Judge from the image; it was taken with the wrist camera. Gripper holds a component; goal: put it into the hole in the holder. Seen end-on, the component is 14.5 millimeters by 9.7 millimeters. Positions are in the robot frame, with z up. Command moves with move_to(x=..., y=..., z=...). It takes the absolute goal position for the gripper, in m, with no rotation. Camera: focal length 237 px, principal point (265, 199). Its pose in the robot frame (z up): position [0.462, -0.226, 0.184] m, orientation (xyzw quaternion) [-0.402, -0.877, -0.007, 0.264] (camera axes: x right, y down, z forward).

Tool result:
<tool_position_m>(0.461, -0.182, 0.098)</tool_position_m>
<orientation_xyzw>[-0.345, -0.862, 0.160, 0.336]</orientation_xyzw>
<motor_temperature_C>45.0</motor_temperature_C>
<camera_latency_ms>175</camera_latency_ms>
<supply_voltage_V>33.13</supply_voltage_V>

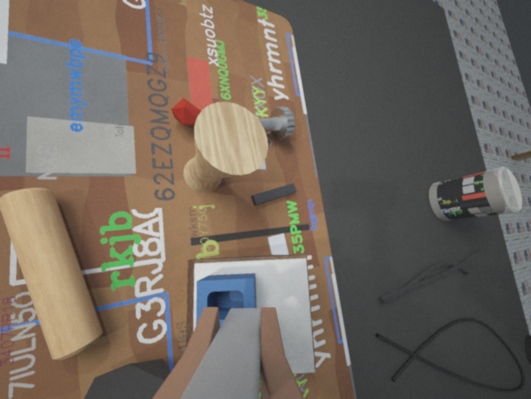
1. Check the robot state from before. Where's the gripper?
(0.461, -0.182, 0.098)

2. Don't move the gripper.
move_to(x=0.461, y=-0.182, z=0.098)
